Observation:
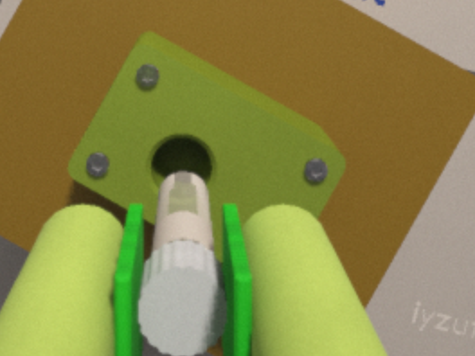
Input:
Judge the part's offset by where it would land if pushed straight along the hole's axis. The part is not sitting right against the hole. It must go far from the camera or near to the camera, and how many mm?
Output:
Near to the camera, by 1 mm.
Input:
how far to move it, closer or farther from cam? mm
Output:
closer, 1 mm
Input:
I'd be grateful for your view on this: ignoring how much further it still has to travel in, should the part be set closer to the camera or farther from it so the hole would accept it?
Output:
closer
